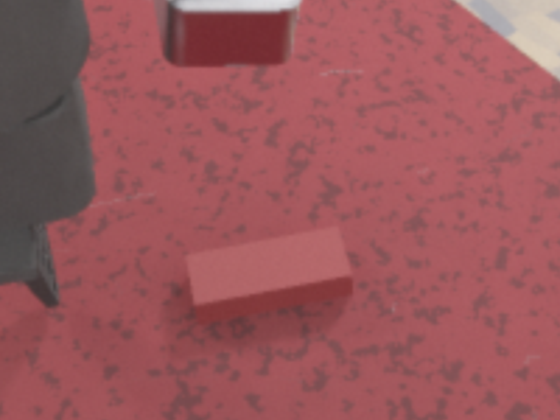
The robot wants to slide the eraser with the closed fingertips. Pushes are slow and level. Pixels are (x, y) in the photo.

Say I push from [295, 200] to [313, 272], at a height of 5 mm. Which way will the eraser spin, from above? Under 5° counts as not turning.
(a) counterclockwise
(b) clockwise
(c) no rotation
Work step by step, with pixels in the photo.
In the photo, it goes mostly down.
The center of mass is at [269, 274].
The push's line passes right of the center of mass.
Pushing down, right of the center of mass, turns it clockwise.
Answer: b
